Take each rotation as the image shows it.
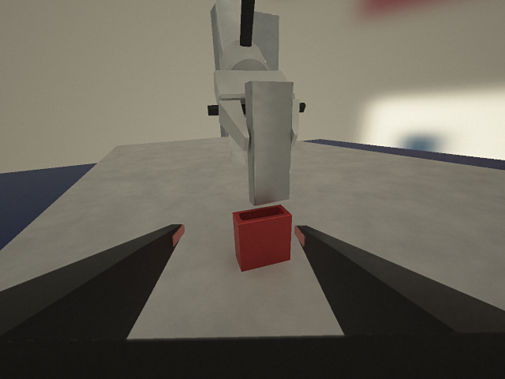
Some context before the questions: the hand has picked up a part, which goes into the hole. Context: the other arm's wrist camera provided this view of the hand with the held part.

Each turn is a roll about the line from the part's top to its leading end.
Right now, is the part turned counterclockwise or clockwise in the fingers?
Counterclockwise
